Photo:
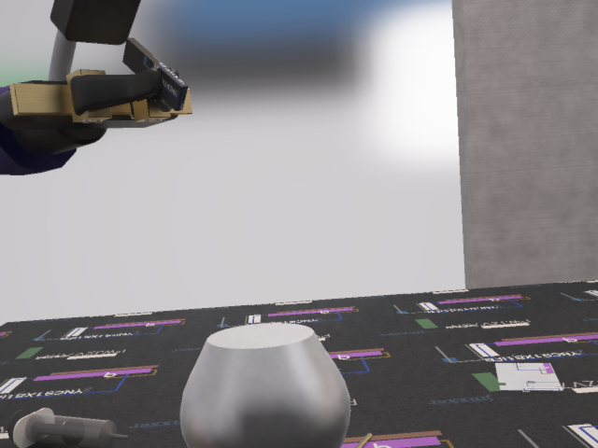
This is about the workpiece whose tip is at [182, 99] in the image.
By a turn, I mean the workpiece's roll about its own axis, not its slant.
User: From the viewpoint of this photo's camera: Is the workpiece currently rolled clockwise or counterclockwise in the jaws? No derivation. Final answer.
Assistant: Counterclockwise
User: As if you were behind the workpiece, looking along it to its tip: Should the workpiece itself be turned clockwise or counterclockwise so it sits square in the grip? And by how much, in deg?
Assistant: Counterclockwise, 6 deg
